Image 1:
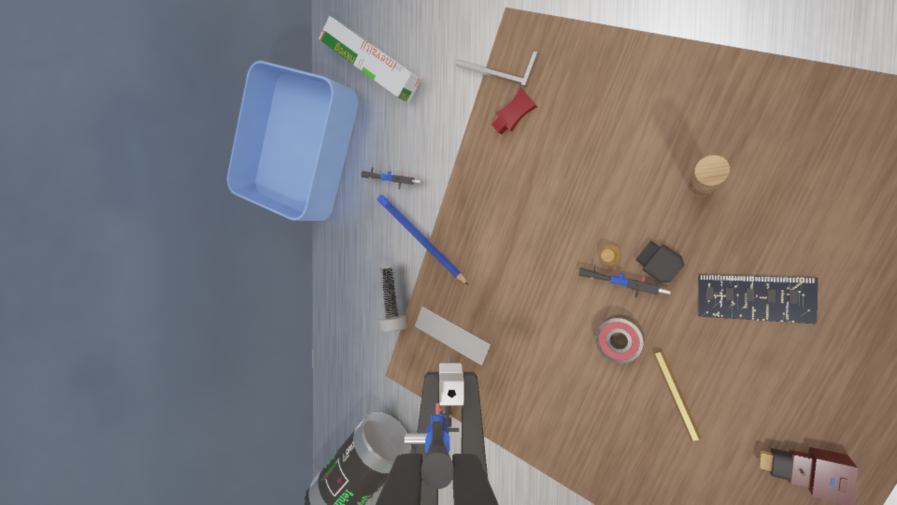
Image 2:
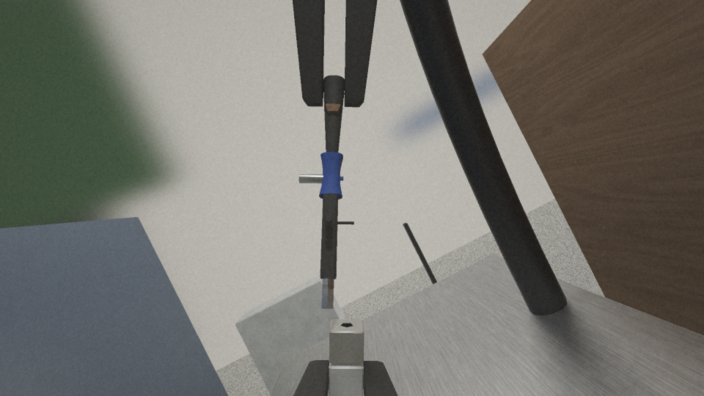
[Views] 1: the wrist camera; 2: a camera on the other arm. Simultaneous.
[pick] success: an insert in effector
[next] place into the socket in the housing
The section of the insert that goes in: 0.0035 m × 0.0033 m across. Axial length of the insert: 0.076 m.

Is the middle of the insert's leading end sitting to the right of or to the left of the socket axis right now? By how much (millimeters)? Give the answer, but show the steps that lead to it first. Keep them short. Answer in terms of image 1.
Leading end at (437, 417), socket at (451, 393)
Gap along the axis ≈ 7.5 mm
Pushed straight in, it lands at (437, 409)
Its miss has a component of 14.4 px left
Scale that way ≈ 2.39 px/mm
Offset = 14.4 / 2.39 = 6.0 mm
So: 6.0 mm left
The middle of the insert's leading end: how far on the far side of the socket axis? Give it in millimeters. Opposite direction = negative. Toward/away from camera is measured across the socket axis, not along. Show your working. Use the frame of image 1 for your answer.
Image 1: leading end at (437, 417), socket at (451, 393)
Image 2: leading end at (327, 308), socket at (346, 324)
Let g be the gap along the axis, d the offset away from image 1's camera, and s the offset to the right in image 1
s ≈ -6.0 mm
In image 1 it looks 8.8 mm out along the axis: 0.38 g + 0.92 d + 0.04 s = 8.8
In image 2 it looks 4.5 mm out along the axis: 0.93 g - 0.36 d + 0.01 s = 4.5
Solving: g = 7.5 mm, d = 6.7 mm
So: 6.7
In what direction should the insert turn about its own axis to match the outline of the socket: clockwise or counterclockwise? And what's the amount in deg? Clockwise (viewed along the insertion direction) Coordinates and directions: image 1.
Hard to tell from this view: somewhere between 22° clockwise and 7° counterclockwise. I'd look again from closer, or from another side.
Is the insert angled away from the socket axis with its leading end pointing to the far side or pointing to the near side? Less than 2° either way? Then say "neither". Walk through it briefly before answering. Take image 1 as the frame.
Leading end at (437, 417)
50 mm back along its center line: (437, 445)
If it were straight, that would be at (436, 494)
The difference has a component of 45.2 px to the near side
At about 3.28 px/mm, that's 45.2 / 3.28 = 13.8 mm
Its rear end leans asin(13.8 / 50) = 16° that way, so its leading end points to the far side
So: Far side
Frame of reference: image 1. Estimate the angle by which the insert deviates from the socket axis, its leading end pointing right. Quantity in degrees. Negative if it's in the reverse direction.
-1
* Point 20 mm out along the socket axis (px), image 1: (453, 414)
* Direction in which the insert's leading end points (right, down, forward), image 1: [-0.02, 0.20, 0.98]
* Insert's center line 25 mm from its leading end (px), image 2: (329, 224)
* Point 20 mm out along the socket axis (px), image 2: (347, 261)
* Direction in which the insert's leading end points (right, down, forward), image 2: [-0.01, 0.97, -0.26]
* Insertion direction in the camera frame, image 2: [-0.01, 1.00, 0.02]
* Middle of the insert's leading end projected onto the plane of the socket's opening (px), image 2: (327, 333)
